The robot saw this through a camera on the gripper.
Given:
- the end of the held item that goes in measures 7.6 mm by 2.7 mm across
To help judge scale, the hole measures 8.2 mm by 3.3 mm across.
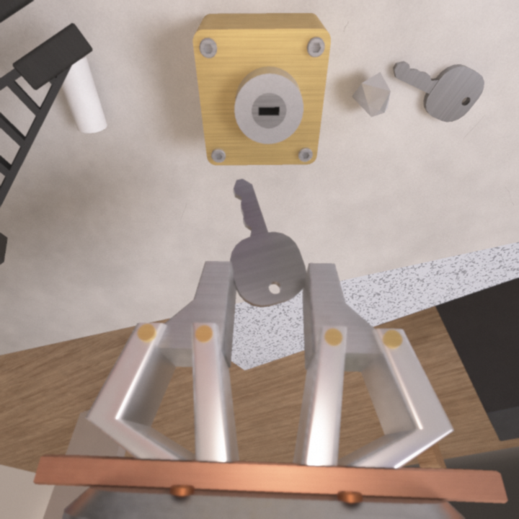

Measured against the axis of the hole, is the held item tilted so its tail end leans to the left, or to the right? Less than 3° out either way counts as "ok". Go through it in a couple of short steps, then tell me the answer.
Tip at (239, 181)
30 mm back along its center line: (264, 258)
If it were straight, that would be at (236, 236)
The difference has a component of 27.2 px to the right
At about 3.19 px/mm, that's 27.2 / 3.19 = 8.5 mm
Its tail end leans asin(8.5 / 30) = 16° that way, so its tip points to the left
So: right

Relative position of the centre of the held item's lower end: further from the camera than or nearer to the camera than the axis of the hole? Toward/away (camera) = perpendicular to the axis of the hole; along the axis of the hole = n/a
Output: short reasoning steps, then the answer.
Tip at (239, 181), hole at (269, 111)
Gap along the axis ≈ 28.2 mm
Pushed straight in, it lands at (241, 144)
Its miss has a component of 33.4 px further from the camera
Scale that way ≈ 2.45 px/mm
Offset = 33.4 / 2.45 = 13.6 mm
So: further

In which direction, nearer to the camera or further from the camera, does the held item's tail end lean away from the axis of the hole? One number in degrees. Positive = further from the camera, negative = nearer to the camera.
29

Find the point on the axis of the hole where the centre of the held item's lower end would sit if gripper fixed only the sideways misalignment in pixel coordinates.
(271, 144)
